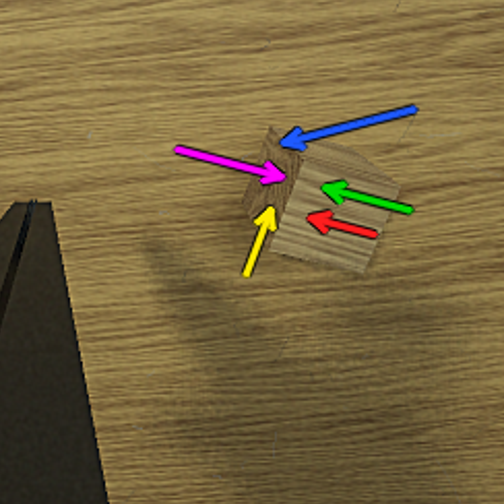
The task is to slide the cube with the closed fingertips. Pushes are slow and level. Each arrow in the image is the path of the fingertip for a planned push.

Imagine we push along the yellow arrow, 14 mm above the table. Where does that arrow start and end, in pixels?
From (246, 274) to (270, 209)

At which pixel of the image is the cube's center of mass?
(313, 195)

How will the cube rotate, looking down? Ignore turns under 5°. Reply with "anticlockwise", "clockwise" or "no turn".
clockwise
